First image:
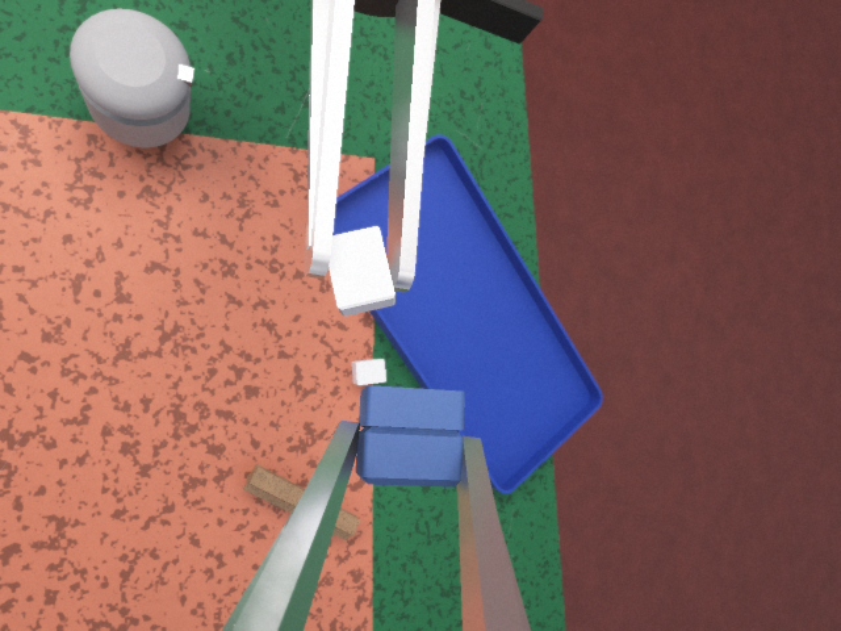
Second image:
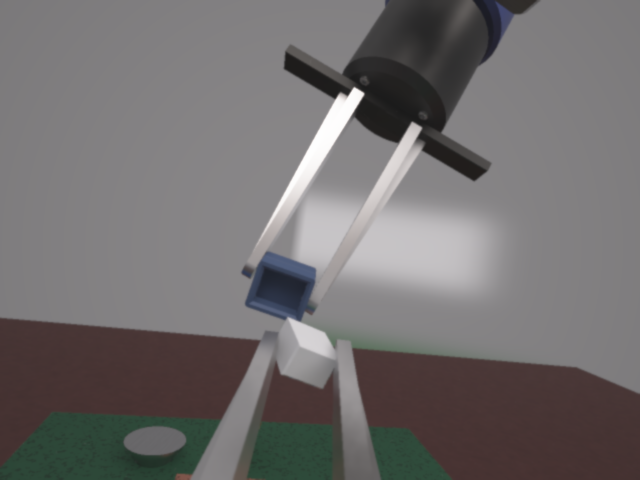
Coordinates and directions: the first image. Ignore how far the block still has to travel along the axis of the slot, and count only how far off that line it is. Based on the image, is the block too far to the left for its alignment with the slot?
Yes
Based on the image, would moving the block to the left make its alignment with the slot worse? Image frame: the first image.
Yes
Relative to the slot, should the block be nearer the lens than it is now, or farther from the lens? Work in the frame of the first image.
Nearer
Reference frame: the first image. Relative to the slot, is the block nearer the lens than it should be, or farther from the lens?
Farther
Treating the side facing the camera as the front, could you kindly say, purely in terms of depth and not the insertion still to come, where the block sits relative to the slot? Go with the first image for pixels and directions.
Behind it
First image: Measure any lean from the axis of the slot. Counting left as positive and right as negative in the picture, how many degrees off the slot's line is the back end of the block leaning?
16°
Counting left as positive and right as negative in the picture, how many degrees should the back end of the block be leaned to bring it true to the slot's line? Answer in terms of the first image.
-16°
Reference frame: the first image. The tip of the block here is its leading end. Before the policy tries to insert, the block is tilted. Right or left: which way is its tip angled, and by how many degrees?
Right, 16 degrees
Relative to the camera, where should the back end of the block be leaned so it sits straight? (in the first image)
Away from the camera
